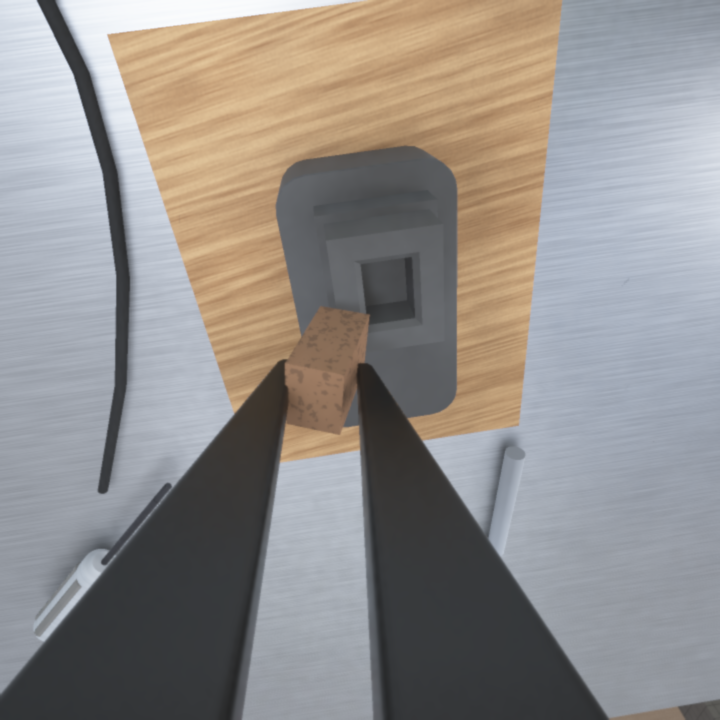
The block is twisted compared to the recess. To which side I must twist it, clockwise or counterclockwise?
Counterclockwise
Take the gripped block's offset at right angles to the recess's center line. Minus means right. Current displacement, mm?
13 mm
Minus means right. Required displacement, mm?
-13 mm
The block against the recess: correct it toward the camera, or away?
toward the camera
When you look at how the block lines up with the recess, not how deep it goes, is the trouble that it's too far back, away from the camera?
Yes
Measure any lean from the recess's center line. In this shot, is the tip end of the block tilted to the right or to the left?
It's tilted to the right.
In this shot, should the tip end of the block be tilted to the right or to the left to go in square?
It should be tilted to the left.
